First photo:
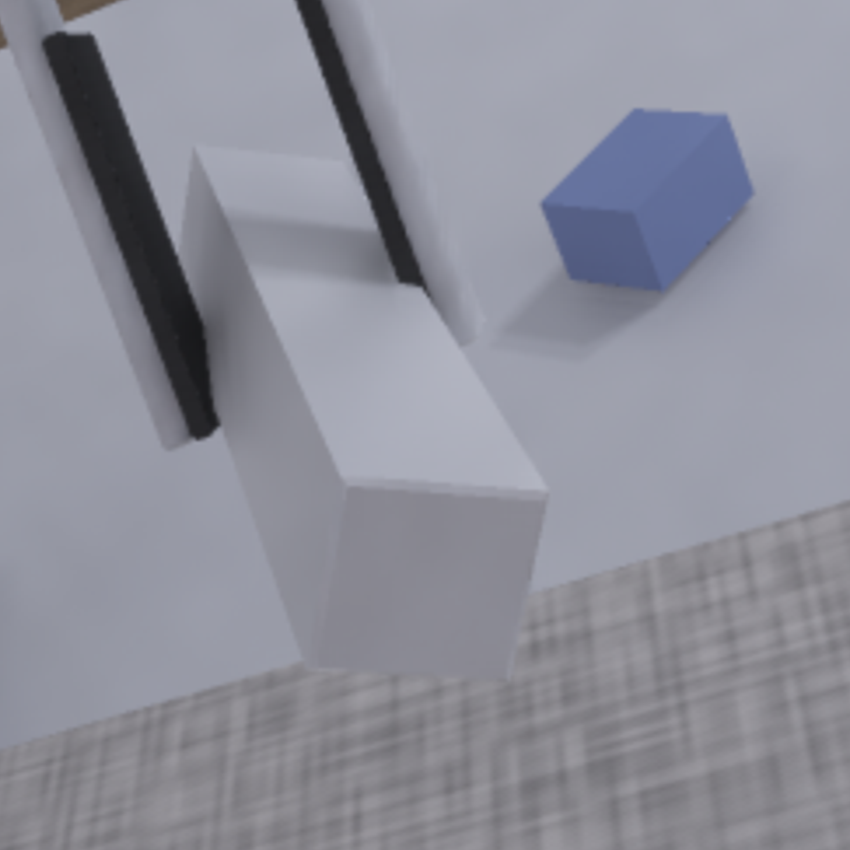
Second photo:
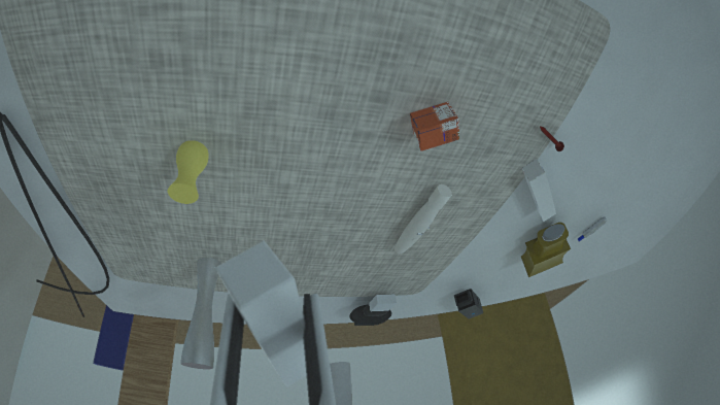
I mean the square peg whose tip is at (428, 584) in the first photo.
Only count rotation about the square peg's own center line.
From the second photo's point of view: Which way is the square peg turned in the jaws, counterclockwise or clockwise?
Counterclockwise
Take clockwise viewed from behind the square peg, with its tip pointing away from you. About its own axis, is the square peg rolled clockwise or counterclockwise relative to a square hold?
Counterclockwise
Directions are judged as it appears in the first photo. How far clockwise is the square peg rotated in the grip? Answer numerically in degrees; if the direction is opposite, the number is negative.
31
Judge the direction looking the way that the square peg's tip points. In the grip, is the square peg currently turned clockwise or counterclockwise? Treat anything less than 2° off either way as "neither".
Counterclockwise
